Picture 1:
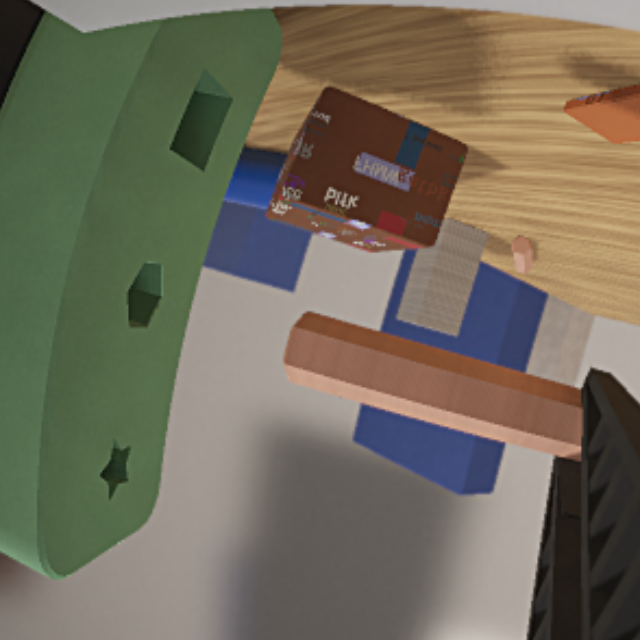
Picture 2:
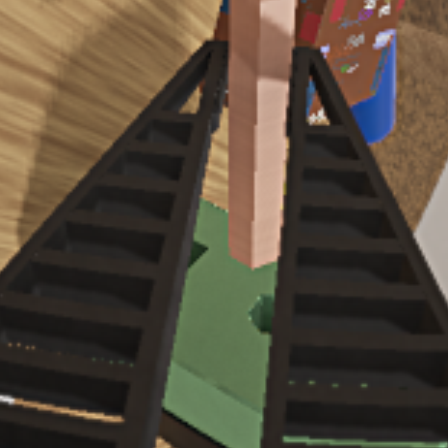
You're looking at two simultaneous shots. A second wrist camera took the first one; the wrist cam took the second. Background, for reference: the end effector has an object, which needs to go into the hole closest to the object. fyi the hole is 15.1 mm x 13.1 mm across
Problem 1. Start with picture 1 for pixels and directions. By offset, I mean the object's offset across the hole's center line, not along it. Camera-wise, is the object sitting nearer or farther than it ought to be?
nearer
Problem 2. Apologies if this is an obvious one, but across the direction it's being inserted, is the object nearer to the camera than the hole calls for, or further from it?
nearer
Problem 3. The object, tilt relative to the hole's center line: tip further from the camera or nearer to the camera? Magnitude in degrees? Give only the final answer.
0°
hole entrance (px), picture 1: (146, 294)
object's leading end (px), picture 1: (294, 344)
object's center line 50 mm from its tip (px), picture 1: (556, 419)
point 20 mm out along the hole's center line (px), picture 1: (221, 318)
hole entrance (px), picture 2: (275, 314)
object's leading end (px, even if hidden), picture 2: (254, 248)
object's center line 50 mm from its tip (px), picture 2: (260, 81)
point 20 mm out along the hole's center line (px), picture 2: (277, 271)
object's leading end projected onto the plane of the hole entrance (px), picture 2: (252, 341)
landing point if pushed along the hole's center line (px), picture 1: (119, 290)
